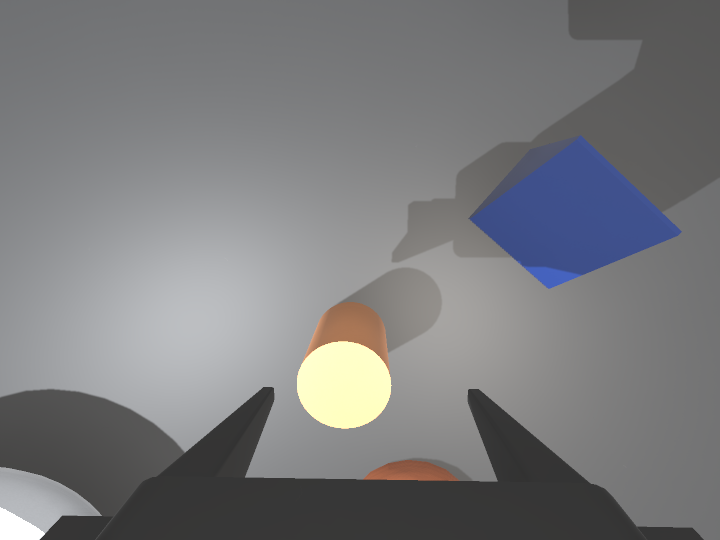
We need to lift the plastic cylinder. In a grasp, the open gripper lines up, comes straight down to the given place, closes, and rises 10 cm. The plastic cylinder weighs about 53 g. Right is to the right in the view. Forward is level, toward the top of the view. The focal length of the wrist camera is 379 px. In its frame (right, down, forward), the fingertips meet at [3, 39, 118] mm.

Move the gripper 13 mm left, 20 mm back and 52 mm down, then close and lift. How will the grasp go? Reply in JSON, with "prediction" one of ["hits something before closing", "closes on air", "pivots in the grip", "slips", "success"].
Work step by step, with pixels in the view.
Open fingertips: [275, 374] and [407, 375]
Their height above the table: 32 mm
Way in: clear.
The fingers overlap it by 22 mm from their tips.
Width at the pads: 36 mm
Once gripped, the pads press on it about 5° from head-on.
Weight: about 53 g
Center of mass: [347, 357], 7 mm horizontally from the middle of where it's gripped
The pads can hold that.
Answer: {"prediction": "success"}
